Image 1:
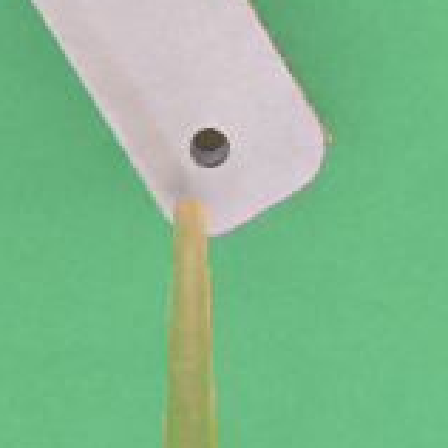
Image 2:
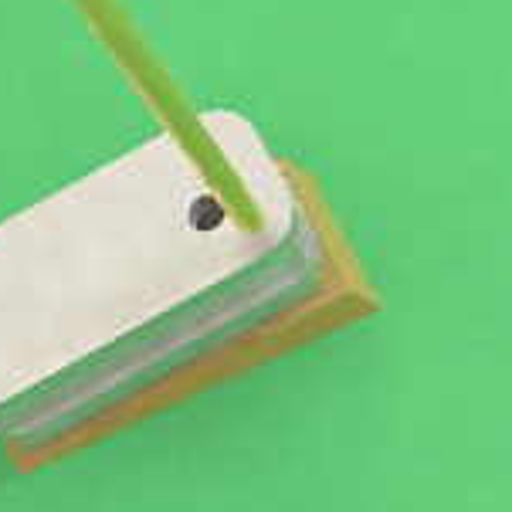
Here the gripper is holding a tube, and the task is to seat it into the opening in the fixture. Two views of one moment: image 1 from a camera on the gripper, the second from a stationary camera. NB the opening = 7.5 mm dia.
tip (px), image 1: [189, 210]
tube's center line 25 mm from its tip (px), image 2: [210, 163]
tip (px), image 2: [250, 220]
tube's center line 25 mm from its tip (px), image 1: [189, 243]
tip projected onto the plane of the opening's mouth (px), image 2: [258, 230]
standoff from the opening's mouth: 0.51 cm
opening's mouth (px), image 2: [206, 212]
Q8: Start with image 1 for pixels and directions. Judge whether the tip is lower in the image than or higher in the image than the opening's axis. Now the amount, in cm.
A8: 1.04 cm lower
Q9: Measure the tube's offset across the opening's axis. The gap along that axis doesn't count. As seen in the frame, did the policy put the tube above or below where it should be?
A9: Below
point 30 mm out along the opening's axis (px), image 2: [156, 145]
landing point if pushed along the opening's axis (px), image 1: [189, 204]
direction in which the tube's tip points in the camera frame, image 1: [0.00, -0.19, 0.98]
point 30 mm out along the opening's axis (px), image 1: [212, 181]
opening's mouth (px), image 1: [209, 148]
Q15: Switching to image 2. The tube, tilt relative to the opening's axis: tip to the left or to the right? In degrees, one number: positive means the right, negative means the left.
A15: 0
